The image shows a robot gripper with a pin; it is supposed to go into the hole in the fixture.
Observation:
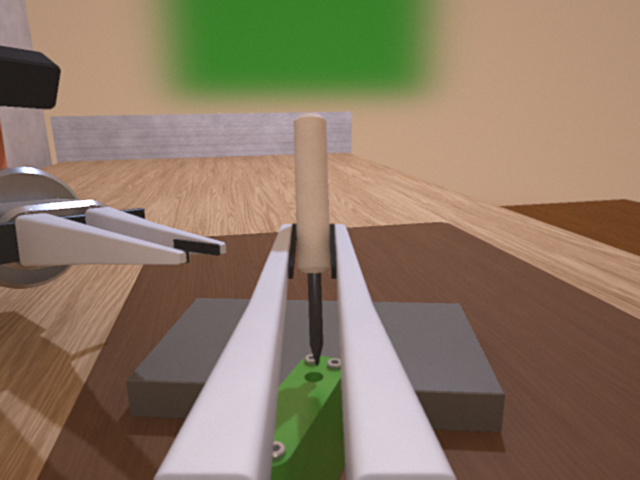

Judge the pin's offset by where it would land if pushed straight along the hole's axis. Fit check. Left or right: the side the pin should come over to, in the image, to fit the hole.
Left
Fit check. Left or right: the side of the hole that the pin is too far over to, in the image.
Right
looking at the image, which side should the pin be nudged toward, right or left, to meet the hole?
left
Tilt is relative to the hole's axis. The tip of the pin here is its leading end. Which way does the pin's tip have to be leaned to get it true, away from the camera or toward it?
Away
